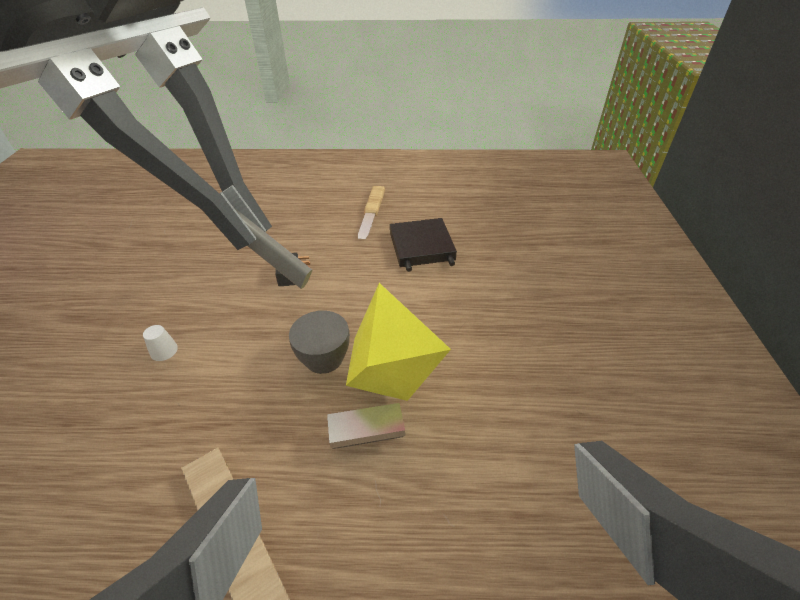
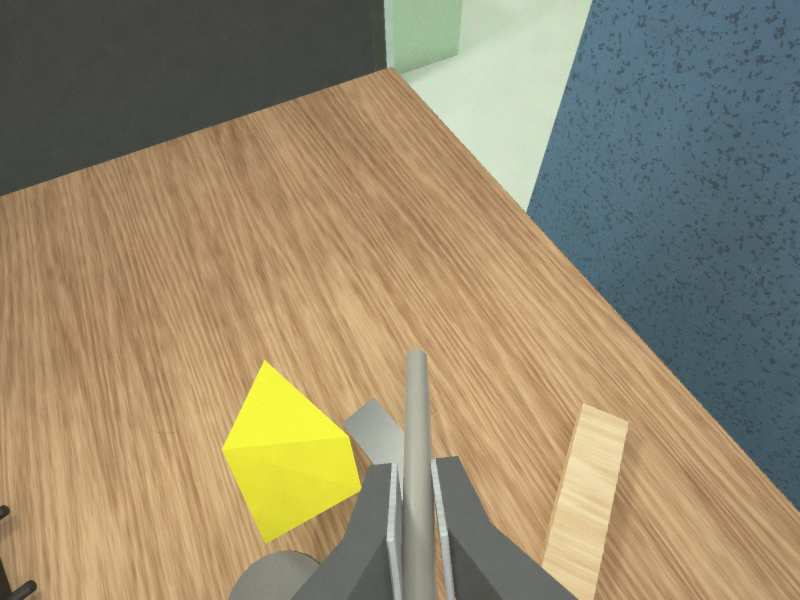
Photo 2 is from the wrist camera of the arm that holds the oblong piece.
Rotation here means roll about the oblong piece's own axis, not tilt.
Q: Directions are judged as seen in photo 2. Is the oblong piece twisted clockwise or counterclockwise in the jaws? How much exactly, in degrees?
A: 0 degrees
